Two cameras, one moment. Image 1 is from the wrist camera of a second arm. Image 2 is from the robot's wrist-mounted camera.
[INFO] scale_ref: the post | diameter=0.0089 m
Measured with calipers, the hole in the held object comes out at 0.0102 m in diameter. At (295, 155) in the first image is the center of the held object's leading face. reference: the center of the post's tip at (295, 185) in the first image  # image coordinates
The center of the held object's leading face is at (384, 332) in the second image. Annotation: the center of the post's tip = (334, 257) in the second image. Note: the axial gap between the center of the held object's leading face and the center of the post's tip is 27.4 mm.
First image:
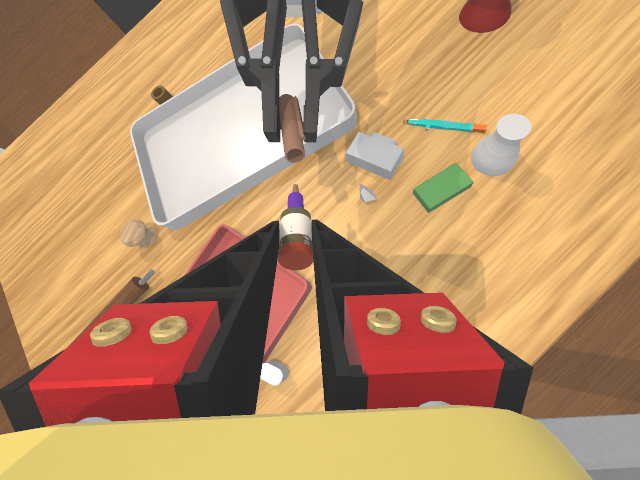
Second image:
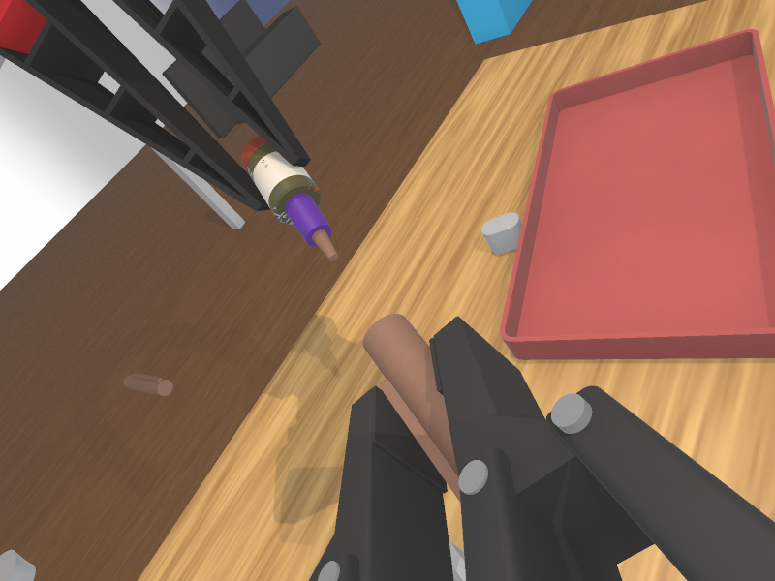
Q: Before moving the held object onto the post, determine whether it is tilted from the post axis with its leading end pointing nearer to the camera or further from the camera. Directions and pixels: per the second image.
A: Further
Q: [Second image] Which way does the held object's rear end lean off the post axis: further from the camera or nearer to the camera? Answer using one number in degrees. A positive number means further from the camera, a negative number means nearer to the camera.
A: -8
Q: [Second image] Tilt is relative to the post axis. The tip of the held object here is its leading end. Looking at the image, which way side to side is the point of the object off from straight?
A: Left
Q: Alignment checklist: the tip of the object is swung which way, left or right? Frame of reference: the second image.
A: left
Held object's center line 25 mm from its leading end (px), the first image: (290, 129)
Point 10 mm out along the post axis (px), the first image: (295, 174)
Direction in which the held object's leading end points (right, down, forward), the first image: [0.15, 0.81, -0.56]
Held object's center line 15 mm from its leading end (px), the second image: (418, 376)
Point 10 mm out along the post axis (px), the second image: (351, 283)
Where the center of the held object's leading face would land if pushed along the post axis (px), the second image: (333, 257)
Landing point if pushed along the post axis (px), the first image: (295, 185)
